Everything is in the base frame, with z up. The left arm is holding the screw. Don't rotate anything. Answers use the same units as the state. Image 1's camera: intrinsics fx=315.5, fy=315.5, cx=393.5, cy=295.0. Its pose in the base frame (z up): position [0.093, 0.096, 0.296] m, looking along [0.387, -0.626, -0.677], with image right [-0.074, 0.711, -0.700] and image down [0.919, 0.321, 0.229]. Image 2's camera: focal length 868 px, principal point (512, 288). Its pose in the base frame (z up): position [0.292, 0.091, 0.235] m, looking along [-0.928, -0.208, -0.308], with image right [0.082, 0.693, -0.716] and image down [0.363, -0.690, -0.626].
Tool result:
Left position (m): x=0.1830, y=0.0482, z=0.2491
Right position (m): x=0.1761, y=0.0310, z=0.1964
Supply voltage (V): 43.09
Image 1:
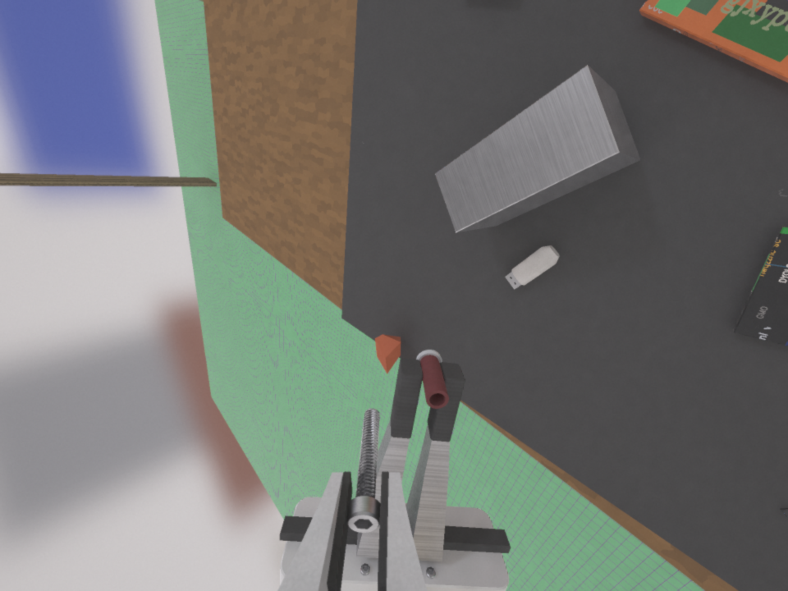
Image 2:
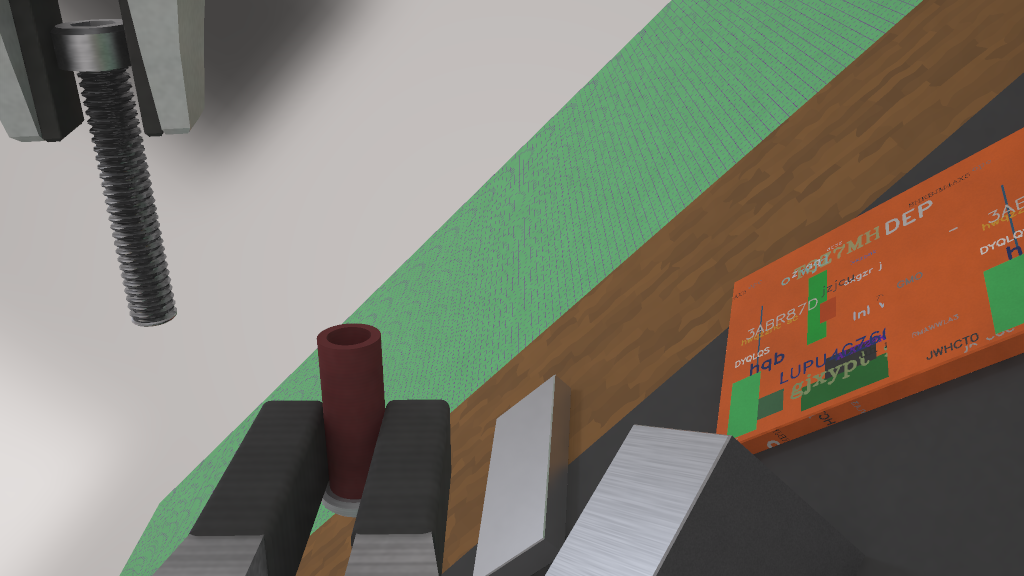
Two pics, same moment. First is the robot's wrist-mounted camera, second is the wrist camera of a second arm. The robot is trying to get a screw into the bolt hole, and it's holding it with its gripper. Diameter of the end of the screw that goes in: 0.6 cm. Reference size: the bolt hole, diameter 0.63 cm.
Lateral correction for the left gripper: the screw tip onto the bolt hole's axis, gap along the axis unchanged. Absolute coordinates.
x=0.1796, y=0.0658, z=0.2309
